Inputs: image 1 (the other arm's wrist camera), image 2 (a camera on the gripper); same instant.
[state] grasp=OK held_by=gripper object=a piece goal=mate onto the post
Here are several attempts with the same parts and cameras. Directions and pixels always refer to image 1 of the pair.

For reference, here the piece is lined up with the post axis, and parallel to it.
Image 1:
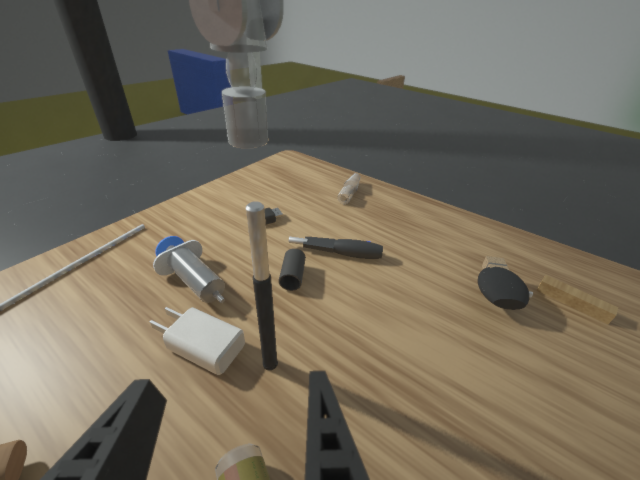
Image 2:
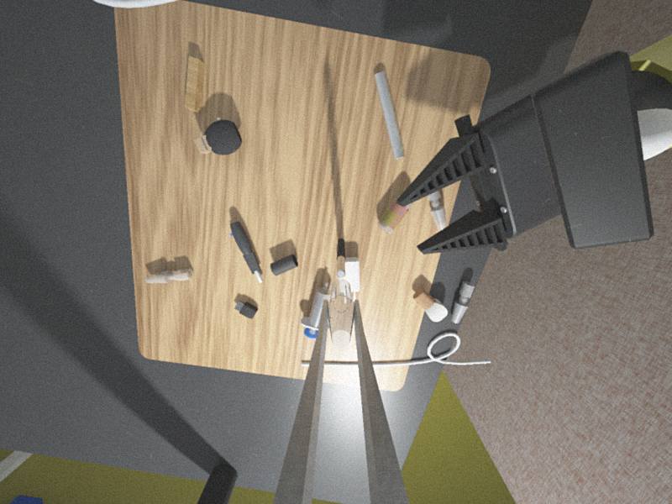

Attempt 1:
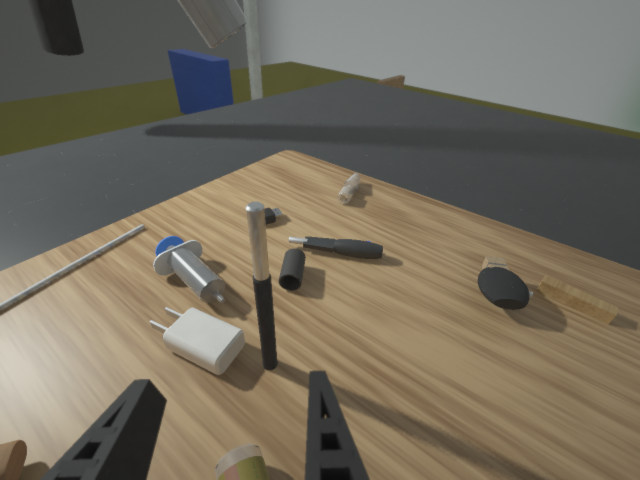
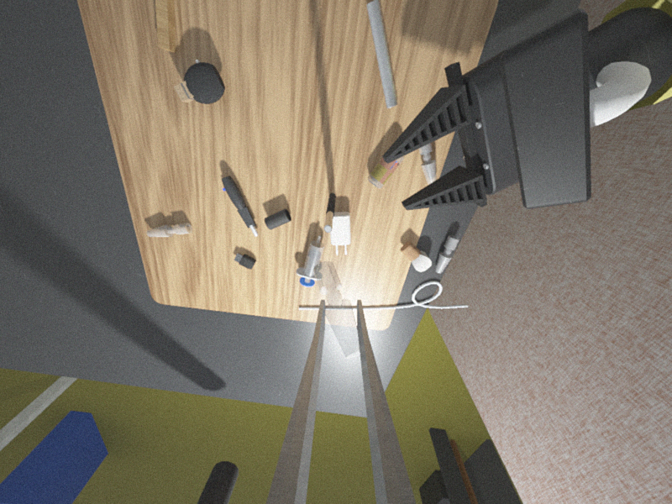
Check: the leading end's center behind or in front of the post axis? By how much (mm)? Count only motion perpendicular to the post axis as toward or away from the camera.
behind, 2.5 mm
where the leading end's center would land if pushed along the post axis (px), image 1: (248, 202)
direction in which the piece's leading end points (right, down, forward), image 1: [0.47, 0.64, 0.61]

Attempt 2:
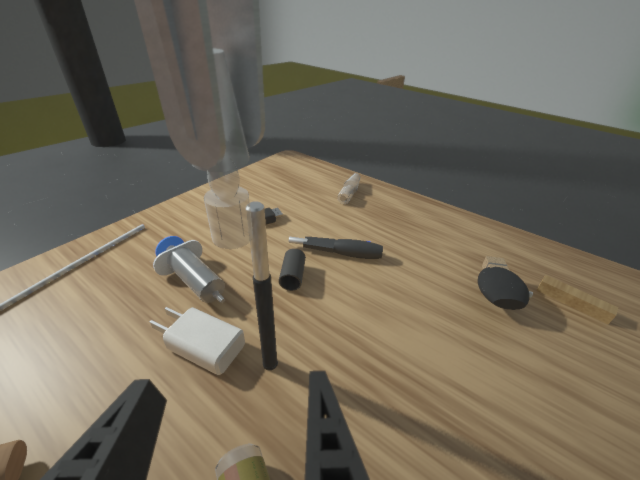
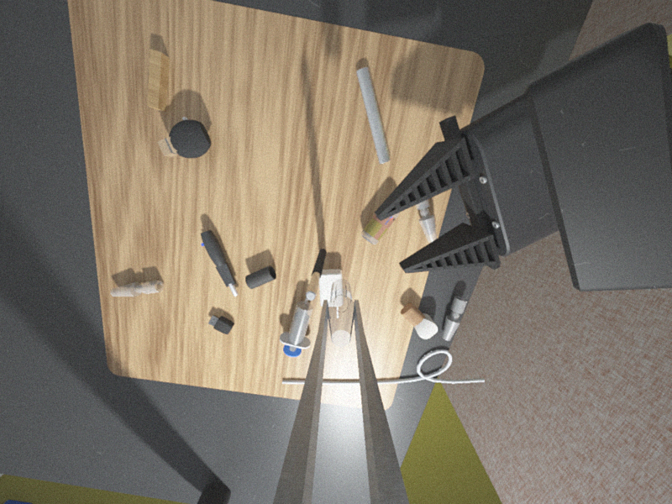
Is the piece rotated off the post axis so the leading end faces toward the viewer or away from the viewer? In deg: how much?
0 deg
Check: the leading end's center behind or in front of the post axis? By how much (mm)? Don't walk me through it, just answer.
in front, 21.3 mm
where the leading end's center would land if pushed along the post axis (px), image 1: (233, 238)
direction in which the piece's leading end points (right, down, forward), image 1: [-0.04, 0.79, 0.61]

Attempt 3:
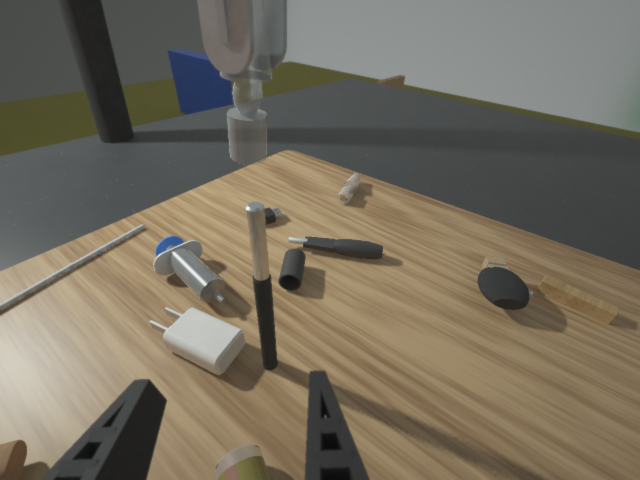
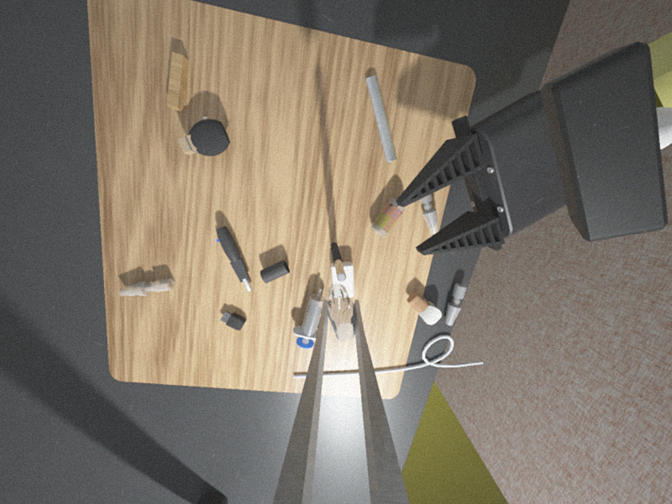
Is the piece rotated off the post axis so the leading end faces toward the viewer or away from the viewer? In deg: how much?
away, 3 deg
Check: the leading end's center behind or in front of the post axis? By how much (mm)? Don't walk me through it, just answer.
behind, 6.8 mm
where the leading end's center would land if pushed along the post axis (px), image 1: (252, 197)
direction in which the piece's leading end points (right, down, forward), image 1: [-0.11, 0.76, 0.64]

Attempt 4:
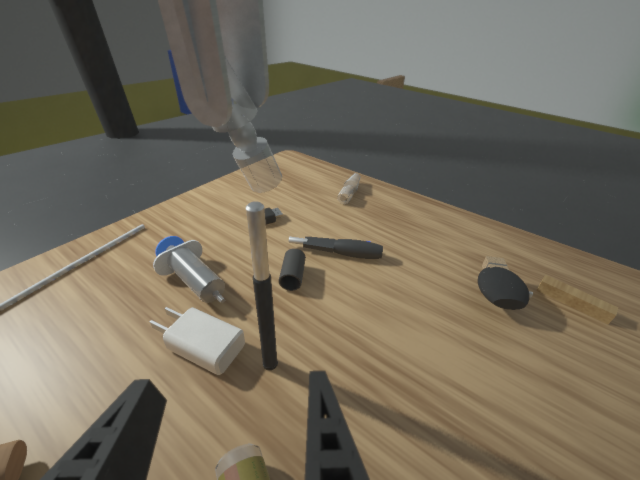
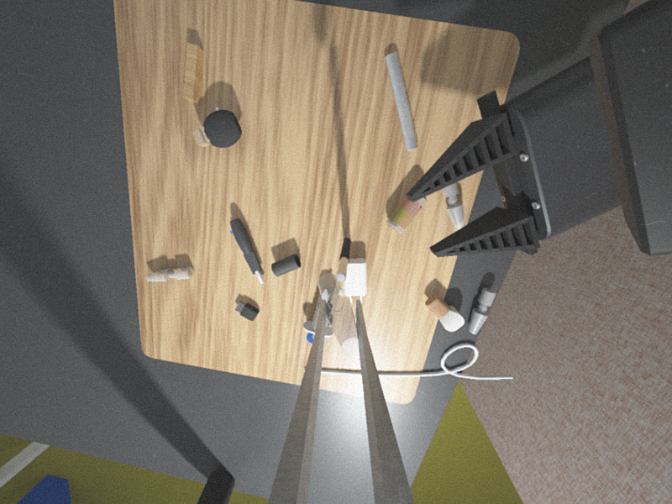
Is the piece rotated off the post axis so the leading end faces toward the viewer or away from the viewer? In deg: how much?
away, 8 deg
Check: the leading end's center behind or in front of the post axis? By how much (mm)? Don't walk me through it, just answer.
behind, 7.2 mm
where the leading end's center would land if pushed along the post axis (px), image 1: (267, 195)
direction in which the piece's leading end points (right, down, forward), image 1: [0.26, 0.64, 0.72]

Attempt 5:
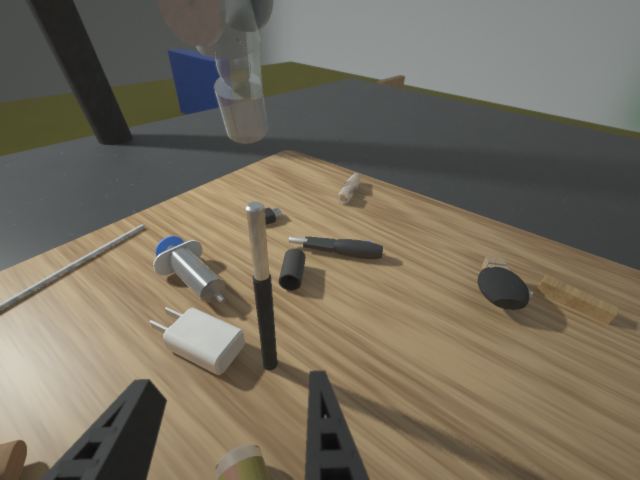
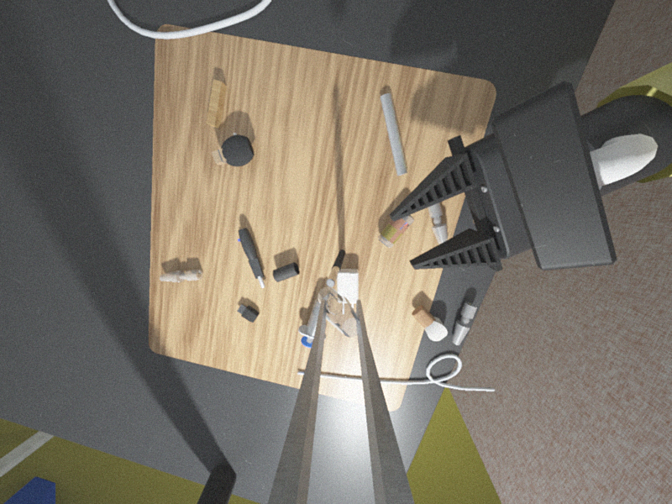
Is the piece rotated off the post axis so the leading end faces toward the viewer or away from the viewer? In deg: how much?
away, 21 deg
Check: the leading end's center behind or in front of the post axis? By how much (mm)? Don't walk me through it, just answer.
in front, 2.8 mm
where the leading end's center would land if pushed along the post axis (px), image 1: (255, 208)
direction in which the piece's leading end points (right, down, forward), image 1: [-0.01, 0.52, 0.86]
